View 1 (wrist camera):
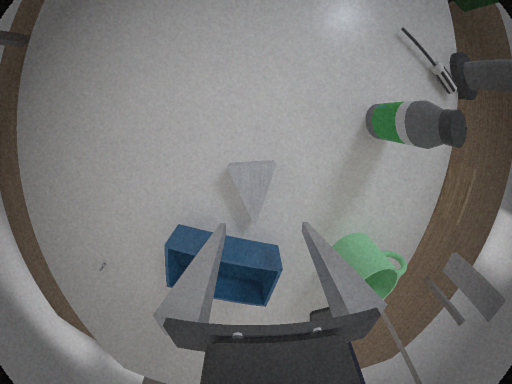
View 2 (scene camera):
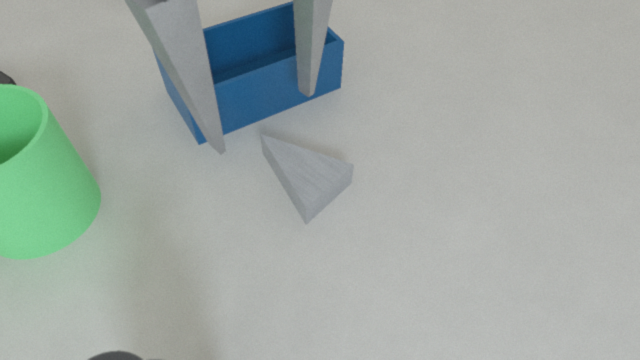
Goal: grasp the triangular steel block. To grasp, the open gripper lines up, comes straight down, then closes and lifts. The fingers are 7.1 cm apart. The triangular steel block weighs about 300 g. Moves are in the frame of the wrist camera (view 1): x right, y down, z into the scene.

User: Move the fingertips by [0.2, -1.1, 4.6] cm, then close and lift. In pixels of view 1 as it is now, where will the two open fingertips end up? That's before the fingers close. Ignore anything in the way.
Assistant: [233, 210] and [295, 210]

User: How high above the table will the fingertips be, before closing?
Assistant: 0.9 cm

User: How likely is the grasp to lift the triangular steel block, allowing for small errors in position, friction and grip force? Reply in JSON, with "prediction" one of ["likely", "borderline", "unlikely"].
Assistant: {"prediction": "borderline"}

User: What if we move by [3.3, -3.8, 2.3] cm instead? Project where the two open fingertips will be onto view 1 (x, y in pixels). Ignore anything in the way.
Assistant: [261, 186] and [326, 186]

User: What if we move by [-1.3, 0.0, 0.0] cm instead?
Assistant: [211, 227] and [288, 226]

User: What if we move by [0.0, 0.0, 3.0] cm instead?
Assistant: [230, 222] and [295, 221]

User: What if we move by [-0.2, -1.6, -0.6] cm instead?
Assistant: [222, 210] and [301, 209]

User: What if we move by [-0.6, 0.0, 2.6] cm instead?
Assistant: [224, 223] and [291, 222]

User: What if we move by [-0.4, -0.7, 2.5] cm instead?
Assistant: [226, 216] and [293, 216]

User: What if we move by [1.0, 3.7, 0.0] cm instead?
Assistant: [237, 265] and [310, 262]
